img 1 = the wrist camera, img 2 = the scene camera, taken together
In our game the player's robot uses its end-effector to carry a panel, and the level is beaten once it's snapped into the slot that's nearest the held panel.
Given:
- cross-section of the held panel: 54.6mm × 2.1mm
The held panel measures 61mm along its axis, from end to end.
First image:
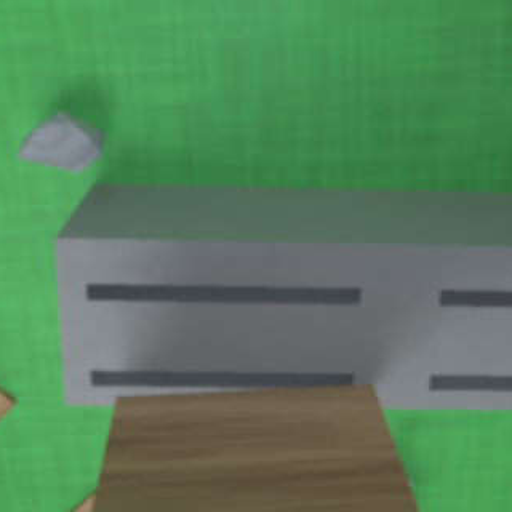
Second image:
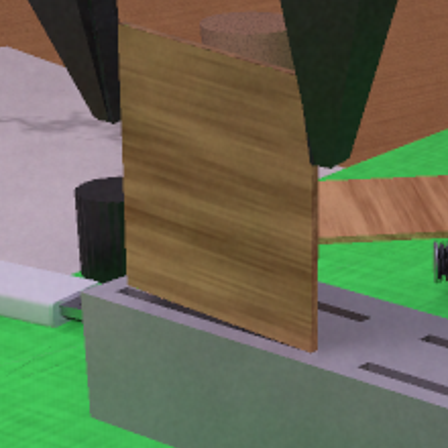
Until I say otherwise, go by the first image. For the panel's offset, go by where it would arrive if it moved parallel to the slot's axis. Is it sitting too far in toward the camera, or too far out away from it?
Too far out away from it
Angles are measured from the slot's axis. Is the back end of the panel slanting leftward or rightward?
It slants rightward.
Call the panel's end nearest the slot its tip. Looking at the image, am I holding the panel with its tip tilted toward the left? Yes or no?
Yes
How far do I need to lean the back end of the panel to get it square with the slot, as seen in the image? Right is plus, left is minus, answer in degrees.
-3.4°
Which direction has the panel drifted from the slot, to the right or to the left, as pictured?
It has drifted to the right.
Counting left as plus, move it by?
5.3 mm
